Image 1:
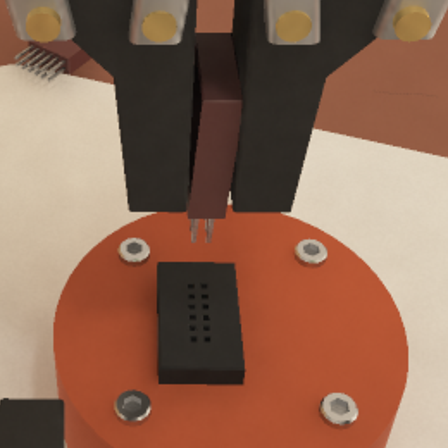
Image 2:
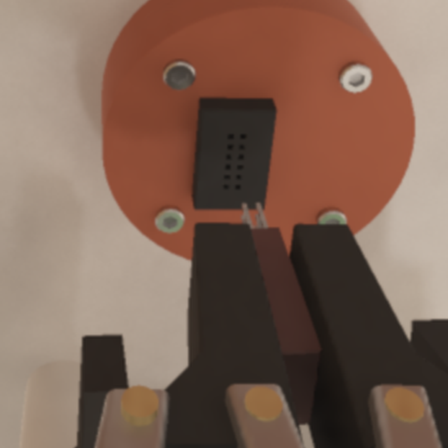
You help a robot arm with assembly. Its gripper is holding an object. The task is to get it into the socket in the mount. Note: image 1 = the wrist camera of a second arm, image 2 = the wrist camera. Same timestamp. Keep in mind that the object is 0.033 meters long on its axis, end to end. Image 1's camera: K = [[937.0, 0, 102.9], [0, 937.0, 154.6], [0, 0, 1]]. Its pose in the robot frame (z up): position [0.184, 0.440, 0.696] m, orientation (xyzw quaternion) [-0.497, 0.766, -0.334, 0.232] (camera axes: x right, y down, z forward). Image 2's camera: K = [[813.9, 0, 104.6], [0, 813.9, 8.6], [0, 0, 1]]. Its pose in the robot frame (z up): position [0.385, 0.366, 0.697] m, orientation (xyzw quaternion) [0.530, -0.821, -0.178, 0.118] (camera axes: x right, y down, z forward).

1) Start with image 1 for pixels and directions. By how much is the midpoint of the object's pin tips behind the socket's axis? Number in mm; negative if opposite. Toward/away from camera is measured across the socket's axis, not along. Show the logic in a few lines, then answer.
Image 1: tip at [197, 213], socket at [198, 311]
Image 2: tip at [248, 232], socket at [234, 162]
Let g be the gap along the axis, d the offset away from image 1's camera, and s the offset to the right in image 1
s ≈ -1.4 mm
In image 1 it looks 16.8 mm out along the axis: 0.62 g + 0.78 d = 16.8
In image 2 it looks 12.7 mm out along the axis: 0.59 g - 0.75 d + 0.3 s = 12.7
Solving: g = 24.7 mm, d = 1.9 mm
=> +1.9
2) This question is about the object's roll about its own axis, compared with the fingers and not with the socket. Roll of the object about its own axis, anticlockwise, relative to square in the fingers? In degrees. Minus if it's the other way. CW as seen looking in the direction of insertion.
+2
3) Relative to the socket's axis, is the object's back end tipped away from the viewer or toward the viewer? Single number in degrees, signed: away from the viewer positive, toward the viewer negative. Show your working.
If it were straight, the object would be seen about 45° from end-on
It's seen about 42° from end-on
Its back end leans 45 - 42 = 3° toward the viewer, so its tip points away from the viewer
=> -3
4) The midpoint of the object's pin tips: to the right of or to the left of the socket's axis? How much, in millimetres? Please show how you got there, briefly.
Tip at [197, 213], socket at [198, 311]
Gap along the axis ≈ 24.5 mm
Pushed straight in, it lands at [192, 303]
Its miss has a component of 7.4 px to the left
Scale that way ≈ 5.29 px/mm
Offset = 7.4 / 5.29 = 1.4 mm
=> Left, 1.4 mm
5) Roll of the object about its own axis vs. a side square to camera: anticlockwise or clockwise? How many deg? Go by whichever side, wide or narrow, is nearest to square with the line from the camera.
Anticlockwise, 11°
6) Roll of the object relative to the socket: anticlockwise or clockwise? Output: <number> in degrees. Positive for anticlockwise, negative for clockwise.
+3
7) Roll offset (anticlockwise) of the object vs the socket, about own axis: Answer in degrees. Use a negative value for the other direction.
+3
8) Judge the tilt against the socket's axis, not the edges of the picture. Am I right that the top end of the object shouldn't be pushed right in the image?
Yes
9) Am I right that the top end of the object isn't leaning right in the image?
No
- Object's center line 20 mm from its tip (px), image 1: [209, 129]
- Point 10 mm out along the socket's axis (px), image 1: [201, 277]
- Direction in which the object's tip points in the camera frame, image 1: [-0.02, 0.71, 0.70]
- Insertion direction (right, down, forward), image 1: [0.02, 0.74, 0.67]
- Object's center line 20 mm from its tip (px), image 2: [274, 319]
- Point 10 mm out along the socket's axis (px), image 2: [242, 191]
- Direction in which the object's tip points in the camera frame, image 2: [-0.05, -0.46, 0.89]
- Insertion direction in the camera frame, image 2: [-0.01, -0.42, 0.91]
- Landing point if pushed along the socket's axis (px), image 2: [229, 154]
